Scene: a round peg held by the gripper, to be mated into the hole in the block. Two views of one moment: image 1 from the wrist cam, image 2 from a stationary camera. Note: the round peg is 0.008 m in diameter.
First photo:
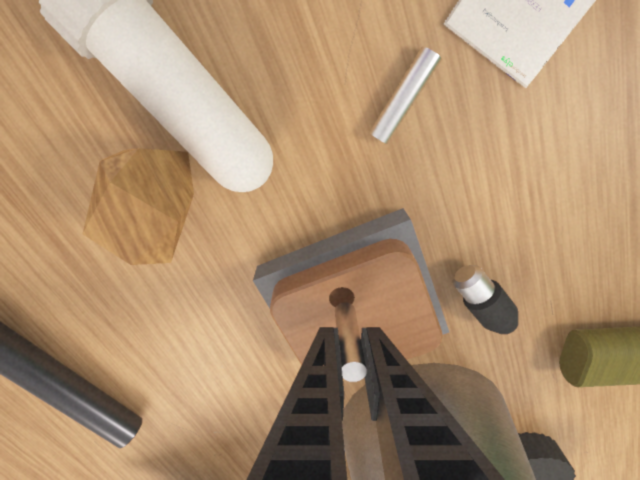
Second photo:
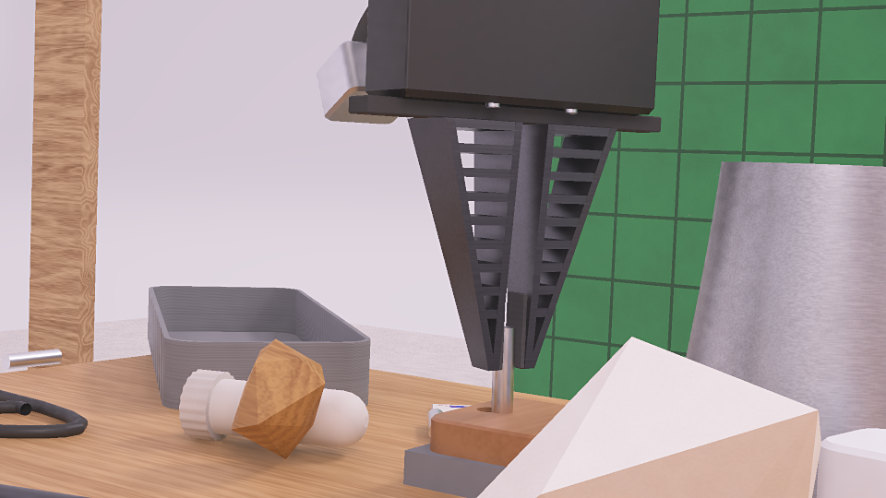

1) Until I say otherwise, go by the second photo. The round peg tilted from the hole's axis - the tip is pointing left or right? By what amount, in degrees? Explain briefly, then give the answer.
Tip at [502, 411]
30 mm back along its center line: [504, 330]
If it were straight, that would be at [505, 330]
The difference has a component of 0.9 px left
At about 2.73 px/mm, that's 0.9 / 2.73 = 0.3 mm
Its back end leans asin(0.3 / 30) = 1° that way, so its tip points right
So: Right, 1°
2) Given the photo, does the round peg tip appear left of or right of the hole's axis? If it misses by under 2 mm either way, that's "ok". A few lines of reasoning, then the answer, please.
Tip at [502, 411], hole at [489, 409]
Gap along the axis ≈ 0.2 mm
Pushed straight in, it lands at [501, 412]
Its miss has a component of 12.2 px right
Scale that way ≈ 2.71 px/mm
Offset = 12.2 / 2.71 = 4.5 mm
So: Right
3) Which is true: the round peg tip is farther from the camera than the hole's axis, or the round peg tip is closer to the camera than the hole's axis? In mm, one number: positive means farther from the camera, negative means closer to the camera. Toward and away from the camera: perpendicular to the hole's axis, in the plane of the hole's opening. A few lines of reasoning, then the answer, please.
The second photo: tip at [502, 411], hole at [489, 409]
The first photo: tip at [344, 310], hole at [341, 298]
Let g be the gap along the axis, d the offset away from the second photo's camera, and s the offset to the right in the second photo
s ≈ 4.5 mm
In the second photo it looks -0.5 mm out along the axis: 0.98 g + 0.19 d = -0.5
In the first photo it looks 5.0 mm out along the axis: 0.58 g - 0.6 d + 0.55 s = 5.0
Solving: g = 0.3 mm, d = -4.0 mm
So: -4.0
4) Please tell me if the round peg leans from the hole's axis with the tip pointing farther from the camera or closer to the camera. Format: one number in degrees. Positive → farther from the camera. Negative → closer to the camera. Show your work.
If it were straight, the round peg would be seen about 79° from end-on
It's seen about 80° from end-on
Its back end leans 80 - 79 = 1° farther from the camera, so its tip points closer to the camera
So: -1
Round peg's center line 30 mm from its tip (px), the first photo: [353, 368]
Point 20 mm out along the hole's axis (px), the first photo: [346, 333]
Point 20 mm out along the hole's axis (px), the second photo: [492, 356]
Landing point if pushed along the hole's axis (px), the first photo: [344, 310]
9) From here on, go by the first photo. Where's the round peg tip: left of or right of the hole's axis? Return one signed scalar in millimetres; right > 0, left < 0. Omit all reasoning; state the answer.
+0.6
